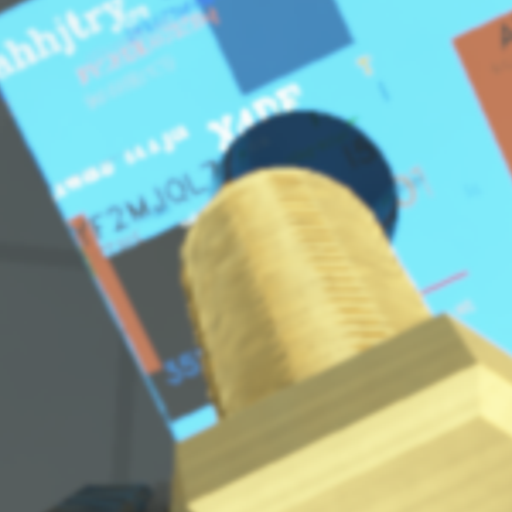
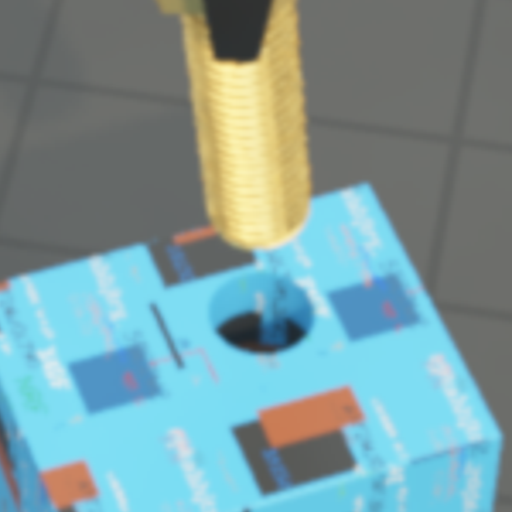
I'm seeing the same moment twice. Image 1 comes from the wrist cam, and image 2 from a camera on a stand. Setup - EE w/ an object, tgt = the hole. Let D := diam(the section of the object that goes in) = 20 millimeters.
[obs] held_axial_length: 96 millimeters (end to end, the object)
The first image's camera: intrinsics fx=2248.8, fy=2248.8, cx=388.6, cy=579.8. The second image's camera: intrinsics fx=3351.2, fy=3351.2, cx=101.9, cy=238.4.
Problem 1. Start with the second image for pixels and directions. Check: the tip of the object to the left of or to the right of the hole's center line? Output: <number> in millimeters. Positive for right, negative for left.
-1.3
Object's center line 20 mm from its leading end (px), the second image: (253, 149)

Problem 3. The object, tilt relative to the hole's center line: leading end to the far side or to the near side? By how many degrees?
Far side, 8.9°
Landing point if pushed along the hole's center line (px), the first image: (299, 218)
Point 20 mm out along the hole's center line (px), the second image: (265, 246)
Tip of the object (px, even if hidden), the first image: (282, 266)
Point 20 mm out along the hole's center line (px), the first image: (293, 235)
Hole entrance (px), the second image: (261, 313)
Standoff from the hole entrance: 30.6 mm
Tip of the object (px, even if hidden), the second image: (259, 207)
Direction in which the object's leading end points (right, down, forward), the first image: [-0.14, -0.37, 0.92]
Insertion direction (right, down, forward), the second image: [0.01, 0.65, 0.76]
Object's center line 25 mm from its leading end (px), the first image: (312, 337)
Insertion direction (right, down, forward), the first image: [0.01, -0.31, 0.95]
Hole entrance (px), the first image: (303, 206)
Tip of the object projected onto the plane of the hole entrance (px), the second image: (255, 310)

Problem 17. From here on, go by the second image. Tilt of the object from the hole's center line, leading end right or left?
Right

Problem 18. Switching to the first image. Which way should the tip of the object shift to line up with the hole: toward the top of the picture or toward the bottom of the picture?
Up

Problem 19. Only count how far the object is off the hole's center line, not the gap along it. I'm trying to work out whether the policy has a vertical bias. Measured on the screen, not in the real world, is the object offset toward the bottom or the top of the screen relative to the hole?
Bottom
